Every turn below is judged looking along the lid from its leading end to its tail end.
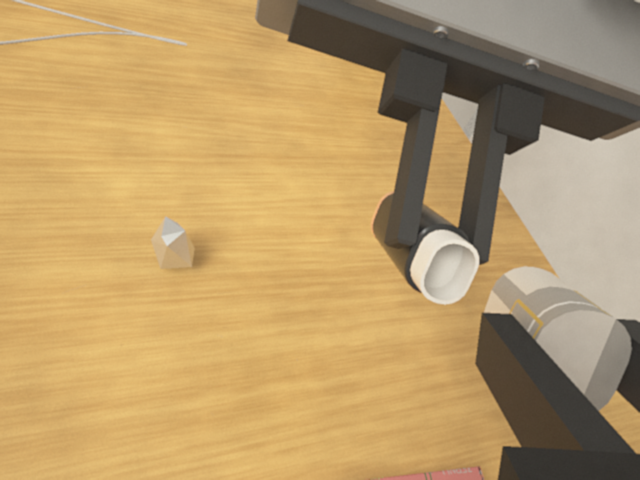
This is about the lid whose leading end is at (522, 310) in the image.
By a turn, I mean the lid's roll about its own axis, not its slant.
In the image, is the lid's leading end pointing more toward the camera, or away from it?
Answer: Away
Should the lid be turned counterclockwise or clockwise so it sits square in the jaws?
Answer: Clockwise
